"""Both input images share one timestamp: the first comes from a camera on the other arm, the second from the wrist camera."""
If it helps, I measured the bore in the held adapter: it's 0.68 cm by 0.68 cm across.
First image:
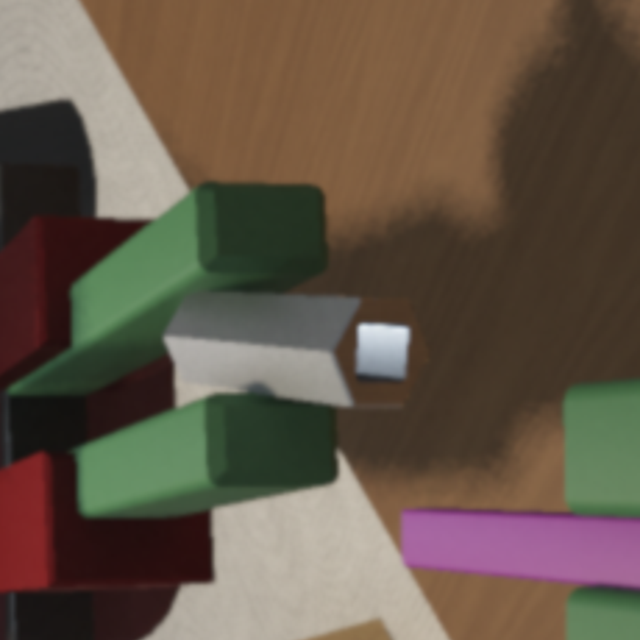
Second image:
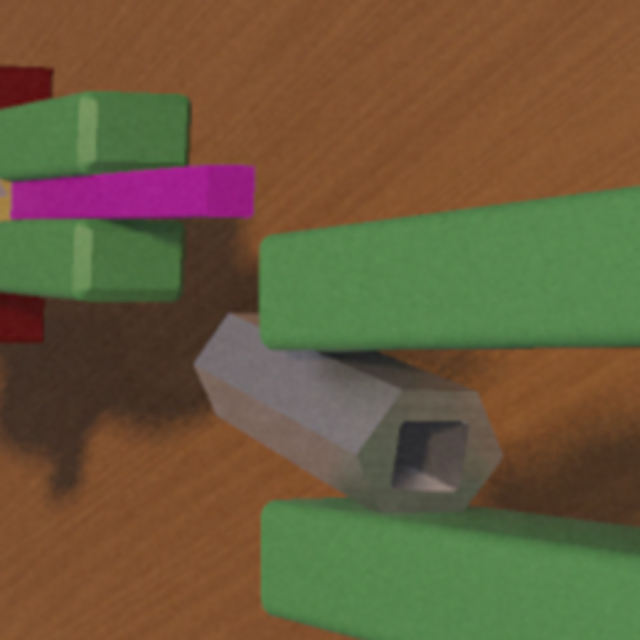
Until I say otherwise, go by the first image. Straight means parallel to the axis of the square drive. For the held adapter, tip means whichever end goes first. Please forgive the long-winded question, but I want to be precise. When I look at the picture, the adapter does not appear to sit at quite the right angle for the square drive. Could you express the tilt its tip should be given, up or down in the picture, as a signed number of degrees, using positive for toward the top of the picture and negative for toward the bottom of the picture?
+8°

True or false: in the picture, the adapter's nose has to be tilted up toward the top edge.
True

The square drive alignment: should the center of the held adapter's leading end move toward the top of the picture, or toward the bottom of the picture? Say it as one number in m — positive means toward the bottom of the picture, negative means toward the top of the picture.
0.021

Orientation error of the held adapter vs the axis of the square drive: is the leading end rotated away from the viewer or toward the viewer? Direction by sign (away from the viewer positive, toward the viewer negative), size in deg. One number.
7
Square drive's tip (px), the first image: (427, 537)
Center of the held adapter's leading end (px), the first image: (382, 353)
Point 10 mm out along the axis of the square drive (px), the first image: (379, 534)
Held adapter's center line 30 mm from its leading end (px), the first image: (238, 339)
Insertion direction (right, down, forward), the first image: [0.27, -0.01, -0.96]
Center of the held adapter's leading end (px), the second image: (250, 364)
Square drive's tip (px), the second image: (230, 191)
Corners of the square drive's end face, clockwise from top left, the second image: (208, 164), (255, 165), (252, 217), (206, 216)
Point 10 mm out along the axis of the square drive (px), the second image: (278, 188)
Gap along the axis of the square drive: 0.008 m
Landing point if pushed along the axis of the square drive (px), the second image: (216, 359)
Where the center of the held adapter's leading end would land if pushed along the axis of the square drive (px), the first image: (419, 348)

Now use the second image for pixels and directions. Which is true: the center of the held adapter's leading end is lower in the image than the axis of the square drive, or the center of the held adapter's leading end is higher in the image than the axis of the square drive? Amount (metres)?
Lower, 0.021 m

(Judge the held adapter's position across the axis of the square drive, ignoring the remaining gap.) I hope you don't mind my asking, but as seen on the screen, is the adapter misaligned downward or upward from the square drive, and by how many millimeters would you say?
Downward, 21 mm
